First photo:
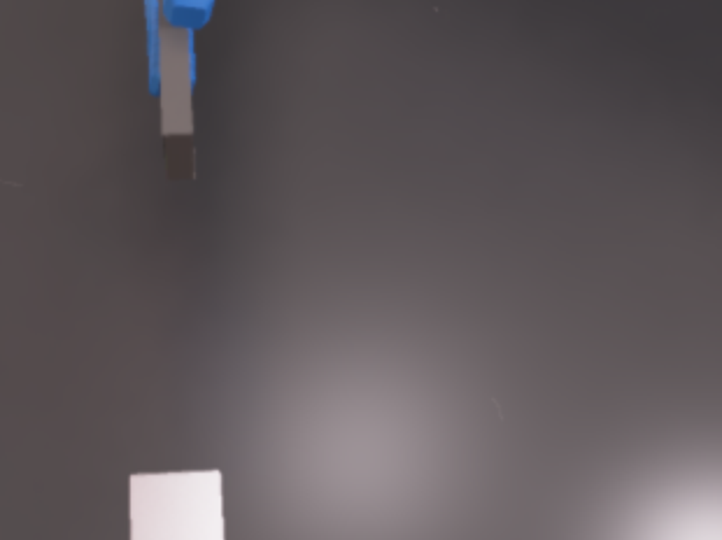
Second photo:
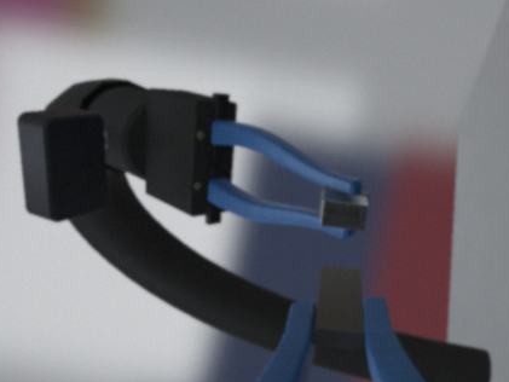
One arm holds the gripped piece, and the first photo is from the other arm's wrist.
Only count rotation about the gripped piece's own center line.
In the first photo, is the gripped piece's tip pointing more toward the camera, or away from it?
Toward
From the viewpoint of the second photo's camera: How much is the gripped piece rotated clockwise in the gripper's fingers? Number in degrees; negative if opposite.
12
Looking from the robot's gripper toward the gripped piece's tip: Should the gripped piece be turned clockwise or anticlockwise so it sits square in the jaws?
Anticlockwise
